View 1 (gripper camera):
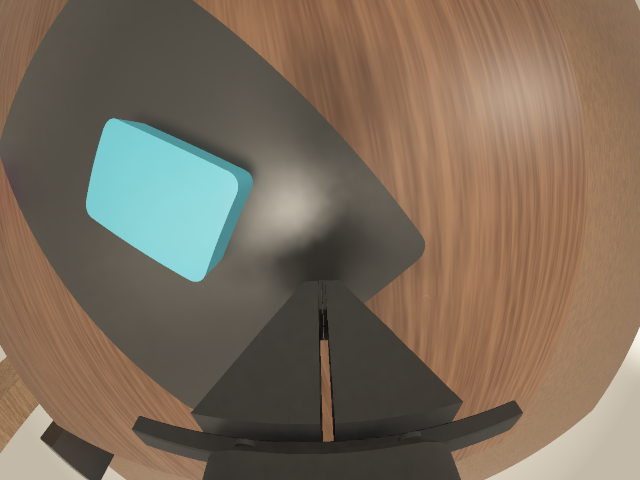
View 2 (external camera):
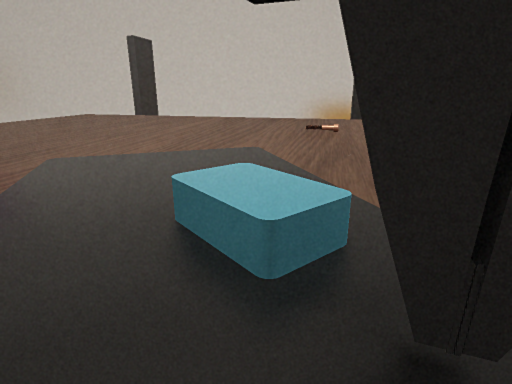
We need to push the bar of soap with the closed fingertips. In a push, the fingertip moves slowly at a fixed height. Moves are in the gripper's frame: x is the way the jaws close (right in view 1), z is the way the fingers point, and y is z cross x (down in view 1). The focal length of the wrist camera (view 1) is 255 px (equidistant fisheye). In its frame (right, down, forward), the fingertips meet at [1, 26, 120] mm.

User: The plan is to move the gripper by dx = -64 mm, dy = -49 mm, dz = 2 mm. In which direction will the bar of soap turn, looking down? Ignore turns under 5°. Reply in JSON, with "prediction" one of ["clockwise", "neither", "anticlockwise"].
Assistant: {"prediction": "neither"}
